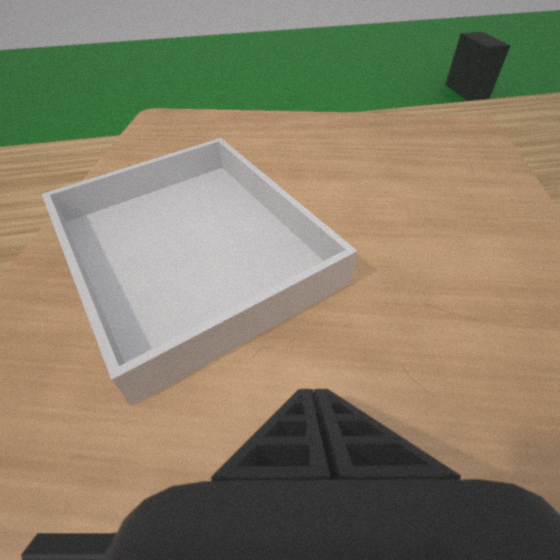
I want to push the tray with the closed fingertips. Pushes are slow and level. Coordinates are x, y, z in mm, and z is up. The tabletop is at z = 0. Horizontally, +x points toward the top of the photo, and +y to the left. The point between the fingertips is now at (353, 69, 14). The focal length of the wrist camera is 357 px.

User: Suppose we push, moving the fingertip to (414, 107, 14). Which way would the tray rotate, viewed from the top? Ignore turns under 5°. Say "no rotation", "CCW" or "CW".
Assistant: no rotation
